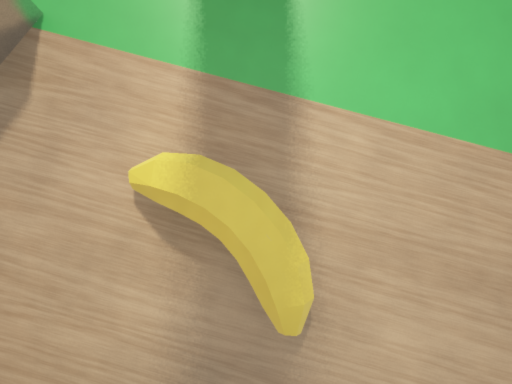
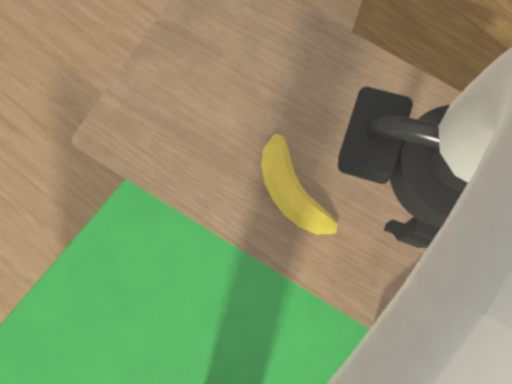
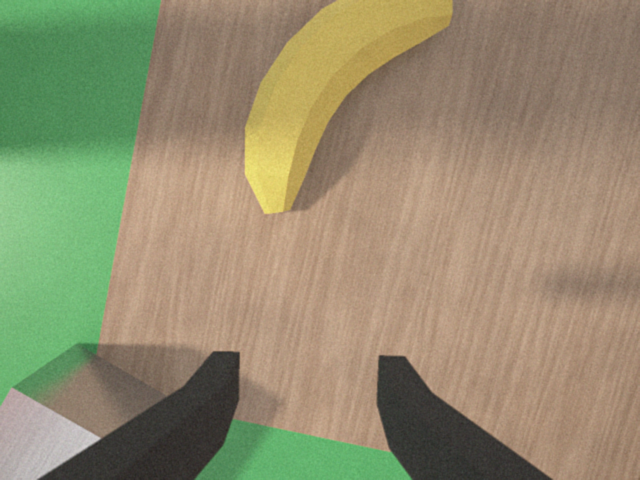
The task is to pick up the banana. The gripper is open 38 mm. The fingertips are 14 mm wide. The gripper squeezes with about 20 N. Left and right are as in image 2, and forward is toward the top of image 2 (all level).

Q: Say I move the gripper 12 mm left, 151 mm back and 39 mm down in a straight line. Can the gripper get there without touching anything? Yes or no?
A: Yes
